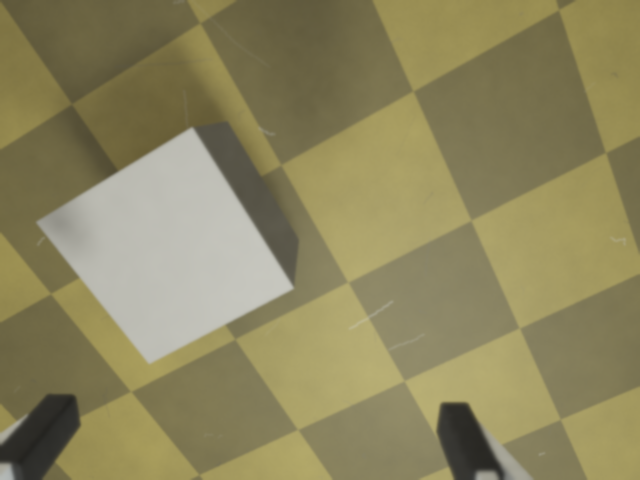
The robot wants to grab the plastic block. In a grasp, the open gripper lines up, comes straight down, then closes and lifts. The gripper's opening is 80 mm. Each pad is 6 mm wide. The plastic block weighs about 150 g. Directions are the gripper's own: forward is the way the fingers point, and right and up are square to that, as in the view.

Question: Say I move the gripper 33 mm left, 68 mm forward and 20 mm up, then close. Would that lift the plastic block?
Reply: Yes.
